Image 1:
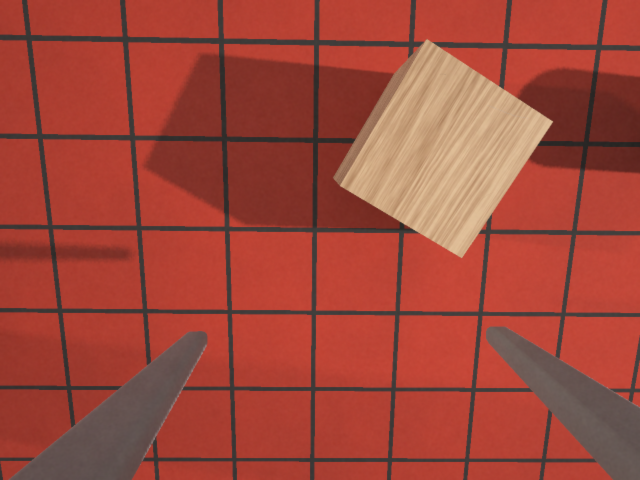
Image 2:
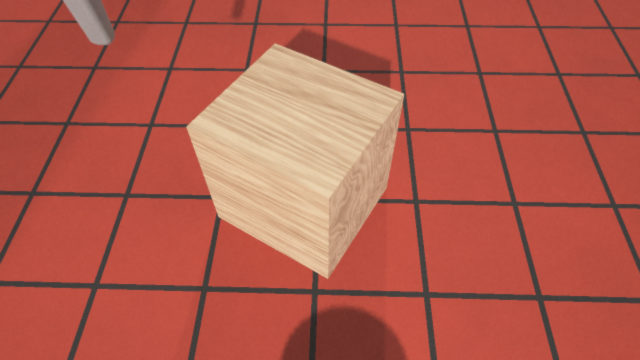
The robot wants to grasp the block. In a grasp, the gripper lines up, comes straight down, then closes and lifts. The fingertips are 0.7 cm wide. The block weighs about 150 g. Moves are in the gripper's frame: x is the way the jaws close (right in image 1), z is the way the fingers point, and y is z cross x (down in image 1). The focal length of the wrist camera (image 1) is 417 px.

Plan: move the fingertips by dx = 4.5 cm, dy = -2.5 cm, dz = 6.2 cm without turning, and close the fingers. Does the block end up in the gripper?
No
